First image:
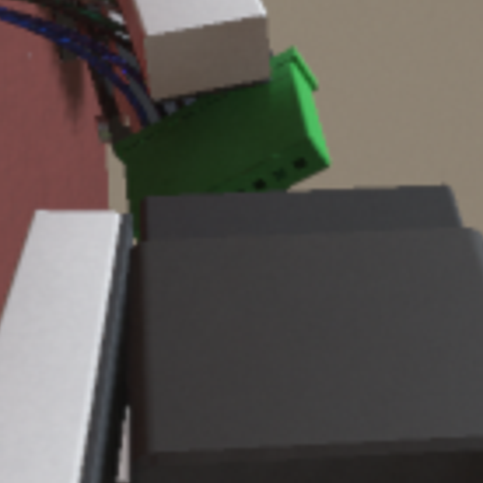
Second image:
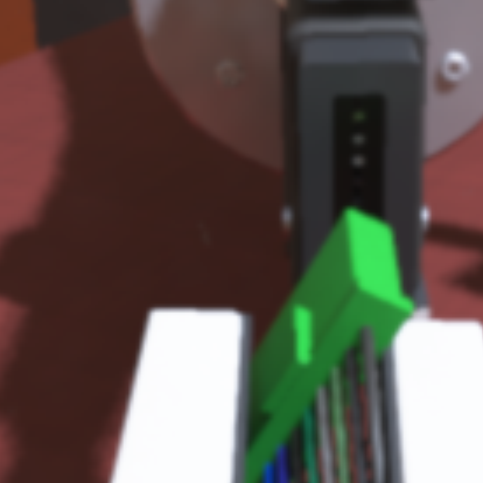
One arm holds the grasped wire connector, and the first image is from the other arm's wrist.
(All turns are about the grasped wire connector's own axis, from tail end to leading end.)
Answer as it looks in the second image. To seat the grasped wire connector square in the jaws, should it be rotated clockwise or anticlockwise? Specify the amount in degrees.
Anticlockwise, 26 deg
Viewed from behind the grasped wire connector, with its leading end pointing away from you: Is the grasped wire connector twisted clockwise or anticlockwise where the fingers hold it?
Clockwise
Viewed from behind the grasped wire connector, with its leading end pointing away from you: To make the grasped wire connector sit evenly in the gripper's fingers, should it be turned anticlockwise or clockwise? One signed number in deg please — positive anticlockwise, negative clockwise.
26
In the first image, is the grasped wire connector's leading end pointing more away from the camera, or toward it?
Toward
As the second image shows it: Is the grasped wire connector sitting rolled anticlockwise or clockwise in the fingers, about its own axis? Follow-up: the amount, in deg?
Clockwise, 26 deg
